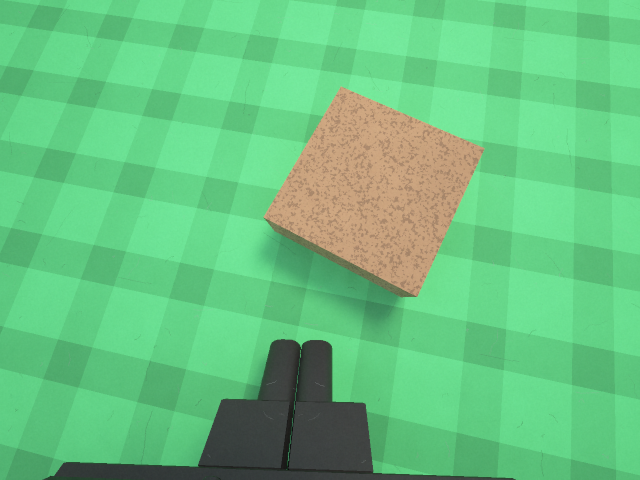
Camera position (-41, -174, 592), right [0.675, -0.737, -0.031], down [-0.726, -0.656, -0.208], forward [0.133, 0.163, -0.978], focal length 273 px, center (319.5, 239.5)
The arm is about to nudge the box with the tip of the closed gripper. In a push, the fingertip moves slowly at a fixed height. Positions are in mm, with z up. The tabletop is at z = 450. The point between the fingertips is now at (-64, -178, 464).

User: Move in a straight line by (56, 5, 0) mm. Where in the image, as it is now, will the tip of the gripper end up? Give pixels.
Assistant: (374, 246)

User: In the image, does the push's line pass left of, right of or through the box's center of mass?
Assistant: Right of it

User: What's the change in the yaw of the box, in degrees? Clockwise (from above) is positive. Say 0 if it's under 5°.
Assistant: -15

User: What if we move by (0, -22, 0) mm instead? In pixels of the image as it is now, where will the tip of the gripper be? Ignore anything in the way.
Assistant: (338, 381)

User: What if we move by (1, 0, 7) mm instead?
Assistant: (302, 346)
